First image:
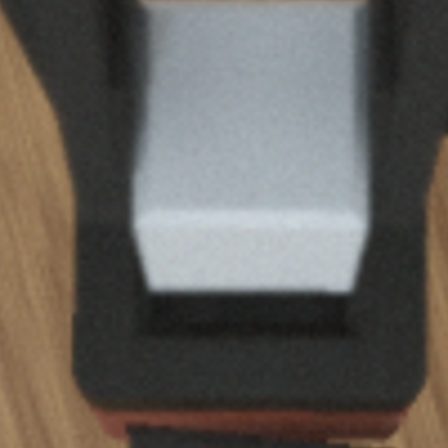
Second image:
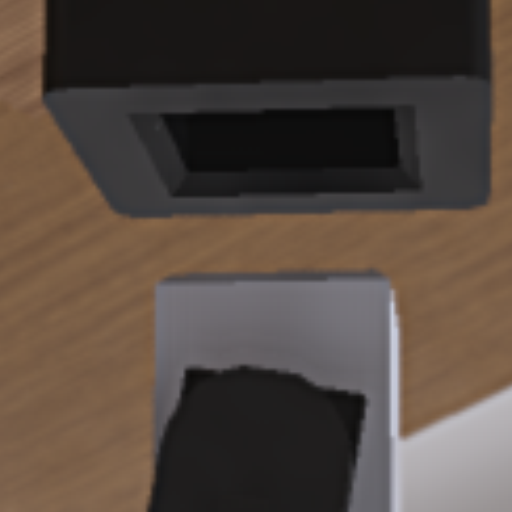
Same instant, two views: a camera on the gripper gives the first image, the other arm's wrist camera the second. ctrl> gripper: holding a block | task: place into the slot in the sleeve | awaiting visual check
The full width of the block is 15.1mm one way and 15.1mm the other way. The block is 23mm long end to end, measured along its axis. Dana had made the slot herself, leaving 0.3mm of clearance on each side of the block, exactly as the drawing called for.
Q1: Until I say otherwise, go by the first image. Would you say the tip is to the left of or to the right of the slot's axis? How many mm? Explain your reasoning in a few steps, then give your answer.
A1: Tip at (250, 193), slot at (250, 223)
Gap along the axis ≈ 10.2 mm
Pushed straight in, it lands at (250, 223)
Its miss has a component of 0.0 px to the left
Scale that way ≈ 12.3 px/mm
Offset = 0.0 / 12.3 = 0.0 mm
Answer: 0.0 mm
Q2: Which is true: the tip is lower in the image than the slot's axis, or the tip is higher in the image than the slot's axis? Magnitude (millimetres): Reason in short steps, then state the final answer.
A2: Tip at (250, 193), slot at (250, 223)
Gap along the axis ≈ 10.2 mm
Pushed straight in, it lands at (250, 223)
Its miss has a component of 0.0 px toward the bottom of the picture
Scale that way ≈ 12.14 px/mm
Offset = 0.0 / 12.14 = 0.0 mm
Answer: 0.0 mm
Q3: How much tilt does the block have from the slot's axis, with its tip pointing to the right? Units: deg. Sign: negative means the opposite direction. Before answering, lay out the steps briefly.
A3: Tip at (250, 193)
20 mm back along its center line: (251, 122)
If it were straight, that would be at (251, 122)
The difference has a component of 0.0 px to the left
At about 15.05 px/mm, that's 0.0 / 15.05 = 0.0 mm
Its tail end leans asin(0.0 / 20) = 0° that way
Answer: 0
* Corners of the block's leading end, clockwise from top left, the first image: (164, 107), (338, 108), (338, 281), (162, 280)
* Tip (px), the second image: (283, 296)
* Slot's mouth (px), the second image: (283, 155)
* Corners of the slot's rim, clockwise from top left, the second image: (153, 121), (392, 113), (401, 185), (187, 191)
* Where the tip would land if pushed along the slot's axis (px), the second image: (283, 155)
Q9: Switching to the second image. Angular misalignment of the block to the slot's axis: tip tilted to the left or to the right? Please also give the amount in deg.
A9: 0°
